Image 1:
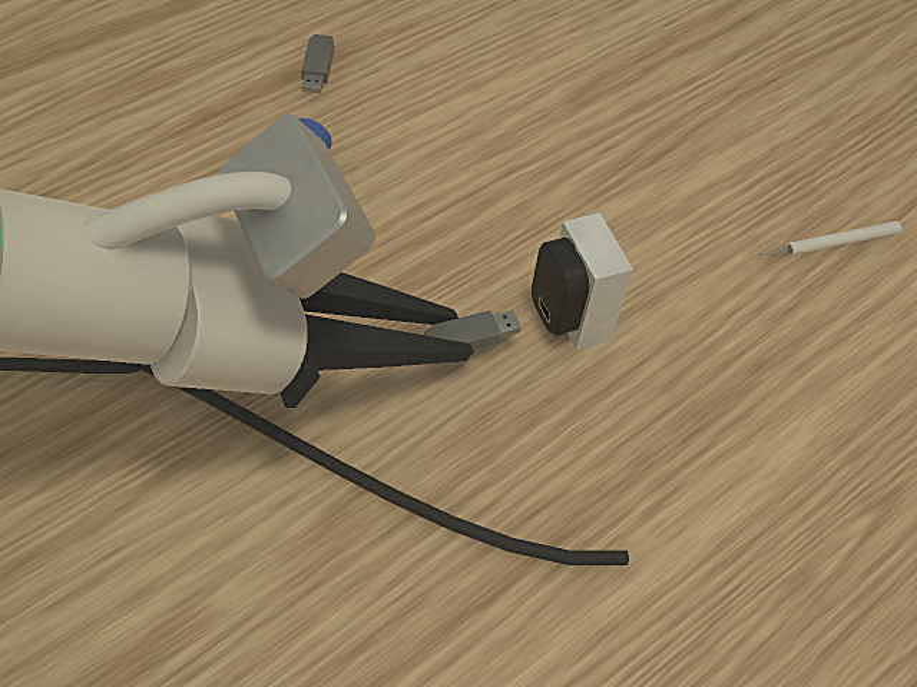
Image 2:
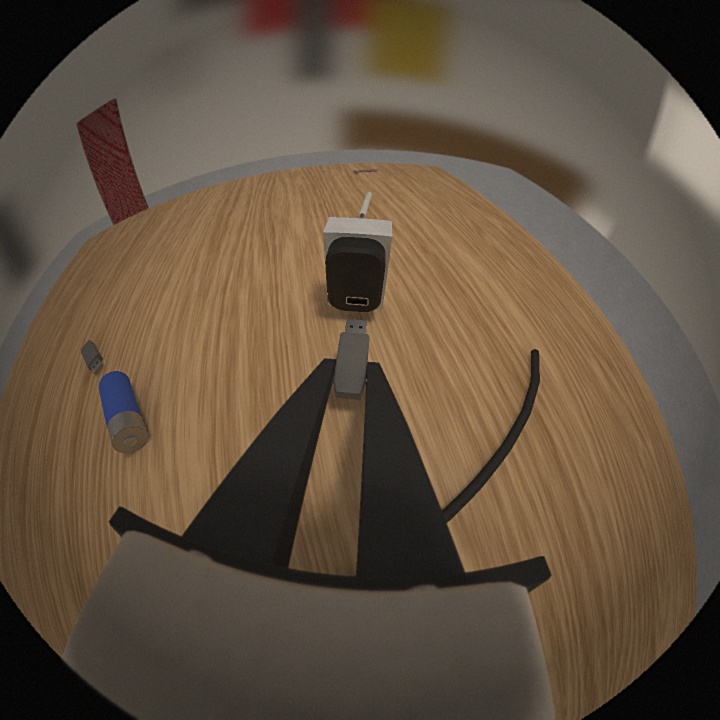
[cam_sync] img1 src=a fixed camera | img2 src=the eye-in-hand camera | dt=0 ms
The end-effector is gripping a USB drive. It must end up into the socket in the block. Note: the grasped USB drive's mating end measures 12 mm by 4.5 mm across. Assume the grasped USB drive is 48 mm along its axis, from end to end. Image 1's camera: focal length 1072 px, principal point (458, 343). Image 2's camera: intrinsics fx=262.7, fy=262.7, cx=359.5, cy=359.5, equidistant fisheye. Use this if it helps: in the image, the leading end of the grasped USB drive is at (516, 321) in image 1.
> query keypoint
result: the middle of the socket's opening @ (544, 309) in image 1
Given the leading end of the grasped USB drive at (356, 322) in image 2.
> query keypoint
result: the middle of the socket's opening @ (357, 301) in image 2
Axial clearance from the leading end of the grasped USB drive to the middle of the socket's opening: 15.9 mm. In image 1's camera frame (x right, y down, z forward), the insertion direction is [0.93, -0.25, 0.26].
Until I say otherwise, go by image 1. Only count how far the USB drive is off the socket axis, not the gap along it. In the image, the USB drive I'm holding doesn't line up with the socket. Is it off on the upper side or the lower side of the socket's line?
lower
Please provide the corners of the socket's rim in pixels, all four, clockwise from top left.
(540, 297), (550, 316), (548, 322), (539, 303)
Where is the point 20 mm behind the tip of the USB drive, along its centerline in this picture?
(480, 330)
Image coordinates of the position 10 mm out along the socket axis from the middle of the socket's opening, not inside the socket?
(526, 314)
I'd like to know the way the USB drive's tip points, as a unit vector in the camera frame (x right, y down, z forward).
[0.94, -0.24, 0.25]
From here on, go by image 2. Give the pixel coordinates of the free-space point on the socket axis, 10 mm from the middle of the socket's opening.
(355, 312)
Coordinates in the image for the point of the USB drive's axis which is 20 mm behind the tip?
(353, 349)
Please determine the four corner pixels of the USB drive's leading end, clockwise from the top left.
(346, 318), (367, 320), (366, 325), (346, 323)
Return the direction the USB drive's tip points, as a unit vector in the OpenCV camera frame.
[0.08, -0.83, 0.55]
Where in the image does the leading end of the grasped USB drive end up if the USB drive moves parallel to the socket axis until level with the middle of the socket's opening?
(358, 303)
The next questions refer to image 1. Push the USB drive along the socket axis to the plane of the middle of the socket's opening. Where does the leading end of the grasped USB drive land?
(544, 313)
